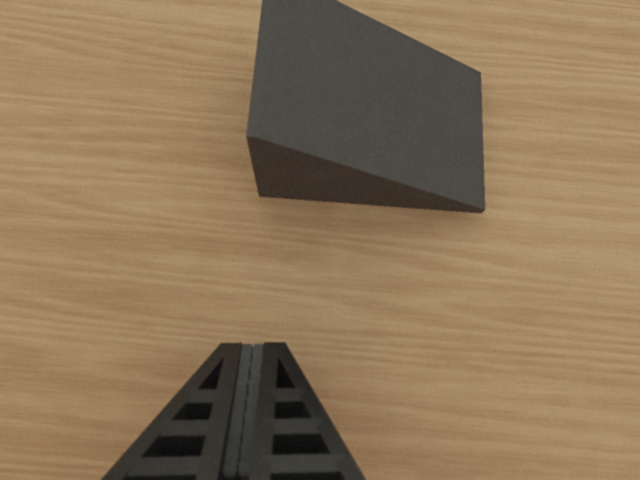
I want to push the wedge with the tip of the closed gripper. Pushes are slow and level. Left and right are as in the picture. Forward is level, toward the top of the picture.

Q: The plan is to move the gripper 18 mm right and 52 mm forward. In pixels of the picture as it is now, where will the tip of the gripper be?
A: (331, 162)

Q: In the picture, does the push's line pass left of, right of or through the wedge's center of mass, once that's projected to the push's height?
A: Through it

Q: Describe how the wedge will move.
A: It slides along with almost no turn.

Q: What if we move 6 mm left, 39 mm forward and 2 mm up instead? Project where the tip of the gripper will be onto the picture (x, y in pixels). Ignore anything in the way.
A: (235, 205)

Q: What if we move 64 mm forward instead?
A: (263, 120)

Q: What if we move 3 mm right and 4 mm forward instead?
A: (269, 352)
